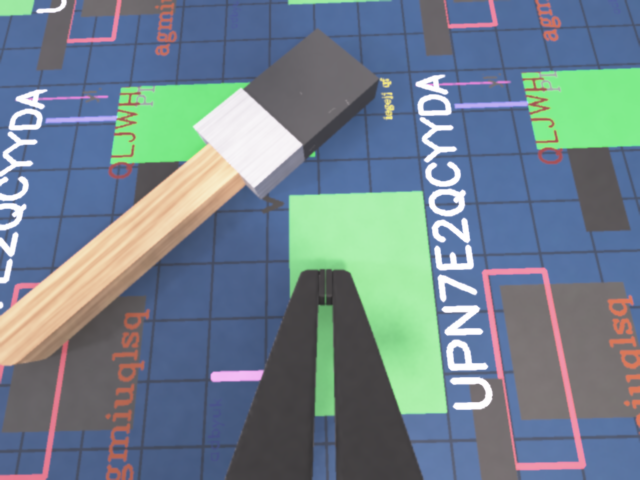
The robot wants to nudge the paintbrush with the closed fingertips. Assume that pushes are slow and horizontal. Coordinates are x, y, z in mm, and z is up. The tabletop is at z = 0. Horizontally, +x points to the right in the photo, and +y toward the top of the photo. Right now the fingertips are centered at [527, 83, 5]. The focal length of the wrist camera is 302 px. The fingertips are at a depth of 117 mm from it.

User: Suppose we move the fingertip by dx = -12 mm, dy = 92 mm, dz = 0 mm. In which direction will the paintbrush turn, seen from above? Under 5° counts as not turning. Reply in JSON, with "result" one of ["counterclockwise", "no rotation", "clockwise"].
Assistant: {"result": "counterclockwise"}

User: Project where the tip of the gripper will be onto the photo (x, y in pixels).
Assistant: [298, 73]

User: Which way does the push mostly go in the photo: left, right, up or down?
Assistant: up

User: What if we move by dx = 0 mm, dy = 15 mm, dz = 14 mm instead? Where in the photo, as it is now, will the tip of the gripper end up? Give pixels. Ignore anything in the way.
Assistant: [325, 226]

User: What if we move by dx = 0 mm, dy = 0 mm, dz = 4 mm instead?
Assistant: [325, 272]
